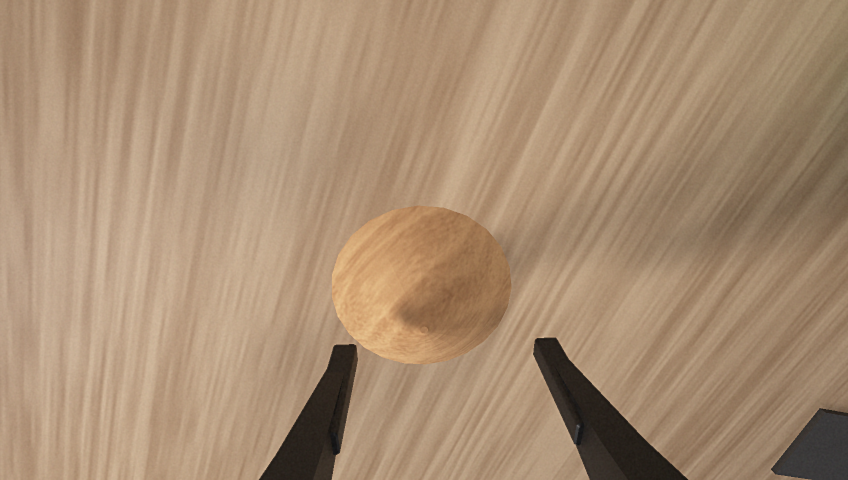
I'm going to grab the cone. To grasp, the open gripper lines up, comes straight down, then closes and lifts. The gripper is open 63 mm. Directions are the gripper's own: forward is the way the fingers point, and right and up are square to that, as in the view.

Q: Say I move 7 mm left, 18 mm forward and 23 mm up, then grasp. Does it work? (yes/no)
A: no

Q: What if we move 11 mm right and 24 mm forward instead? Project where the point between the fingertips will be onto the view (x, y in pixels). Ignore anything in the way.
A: [466, 311]

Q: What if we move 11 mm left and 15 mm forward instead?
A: [415, 326]

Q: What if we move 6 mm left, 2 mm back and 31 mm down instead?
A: [431, 418]

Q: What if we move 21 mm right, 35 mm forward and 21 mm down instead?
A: [484, 337]
